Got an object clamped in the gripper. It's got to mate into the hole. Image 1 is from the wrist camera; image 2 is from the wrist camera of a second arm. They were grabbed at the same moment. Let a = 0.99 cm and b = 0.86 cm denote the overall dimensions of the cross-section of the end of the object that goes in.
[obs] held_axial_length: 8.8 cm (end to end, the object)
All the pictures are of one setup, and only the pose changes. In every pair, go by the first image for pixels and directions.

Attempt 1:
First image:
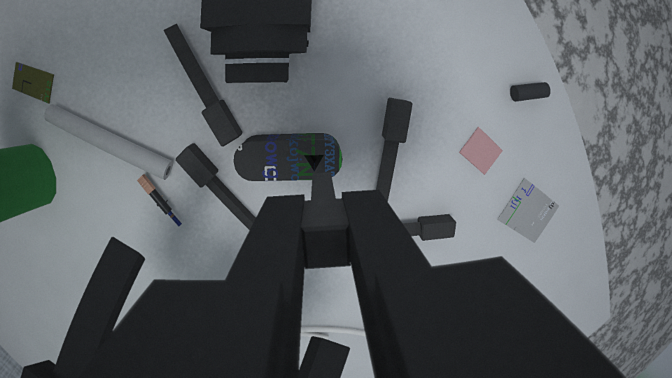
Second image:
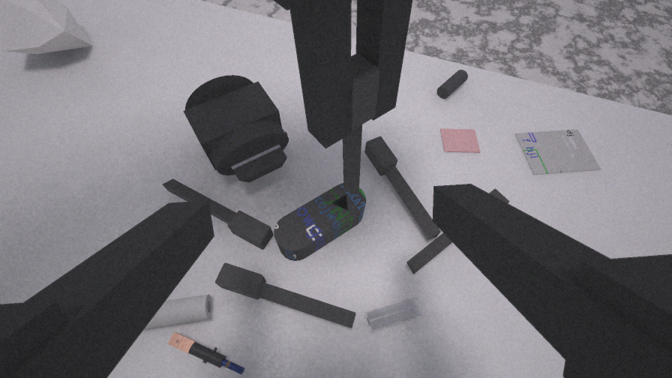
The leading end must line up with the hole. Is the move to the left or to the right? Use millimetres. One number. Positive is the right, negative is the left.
-4

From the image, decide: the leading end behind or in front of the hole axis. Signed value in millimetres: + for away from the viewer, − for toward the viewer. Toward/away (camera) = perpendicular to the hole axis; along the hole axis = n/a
4

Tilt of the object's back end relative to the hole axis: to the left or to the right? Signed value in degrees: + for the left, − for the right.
0
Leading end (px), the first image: (322, 177)

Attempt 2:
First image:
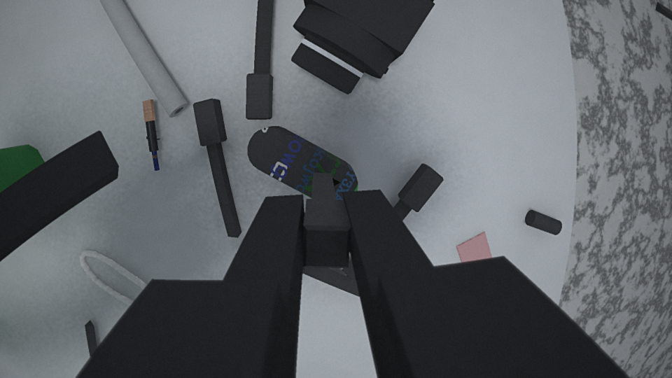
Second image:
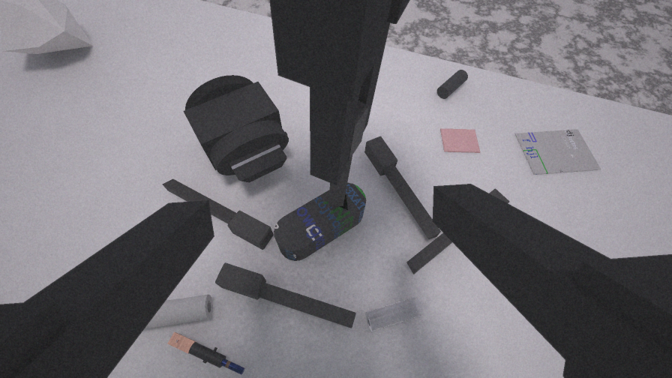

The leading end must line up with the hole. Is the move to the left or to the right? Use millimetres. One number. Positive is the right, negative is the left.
3

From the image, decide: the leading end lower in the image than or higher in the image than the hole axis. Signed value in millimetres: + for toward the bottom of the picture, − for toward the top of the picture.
-3

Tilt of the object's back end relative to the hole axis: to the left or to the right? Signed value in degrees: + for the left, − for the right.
-2
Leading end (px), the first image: (322, 177)

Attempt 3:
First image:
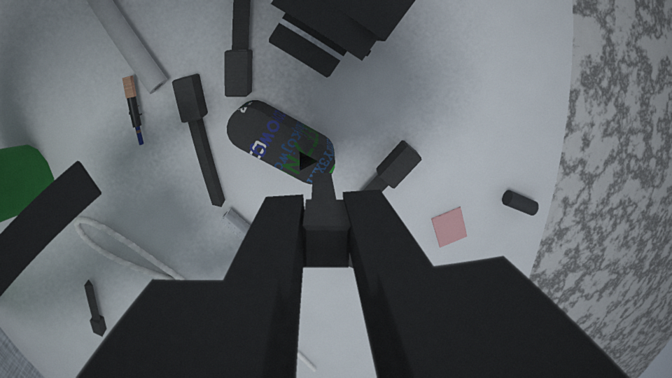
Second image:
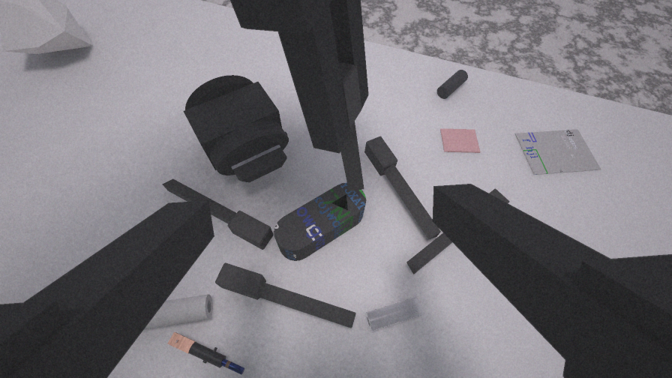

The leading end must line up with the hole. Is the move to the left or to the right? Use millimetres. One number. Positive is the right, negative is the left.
-10

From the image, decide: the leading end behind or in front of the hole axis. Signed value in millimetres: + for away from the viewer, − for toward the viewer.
5

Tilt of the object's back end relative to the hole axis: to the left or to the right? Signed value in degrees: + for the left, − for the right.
0
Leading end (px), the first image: (321, 177)

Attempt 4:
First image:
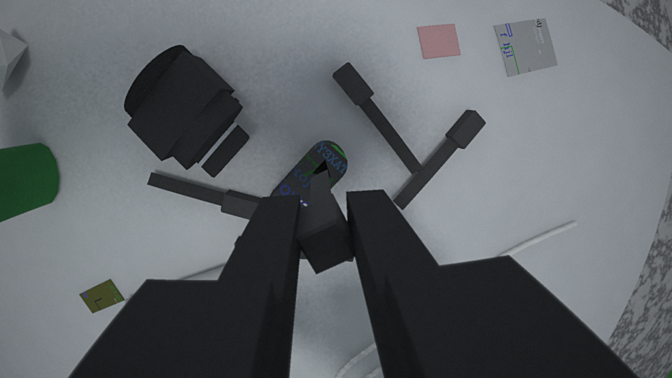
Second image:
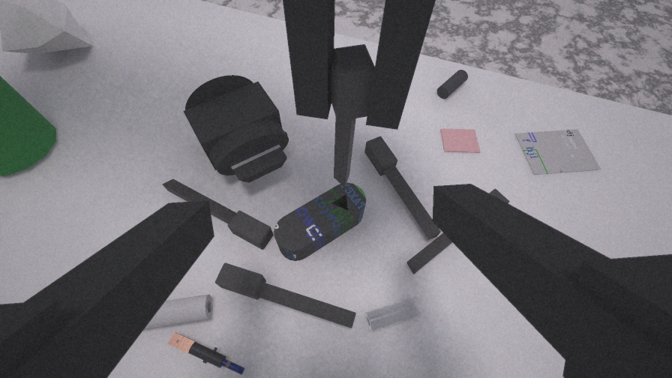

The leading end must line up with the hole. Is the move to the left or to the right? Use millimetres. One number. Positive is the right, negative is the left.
1

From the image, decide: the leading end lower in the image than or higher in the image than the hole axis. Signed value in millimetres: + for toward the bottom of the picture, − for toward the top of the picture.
-1

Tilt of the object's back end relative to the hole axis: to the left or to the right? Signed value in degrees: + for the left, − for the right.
0
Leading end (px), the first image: (321, 177)
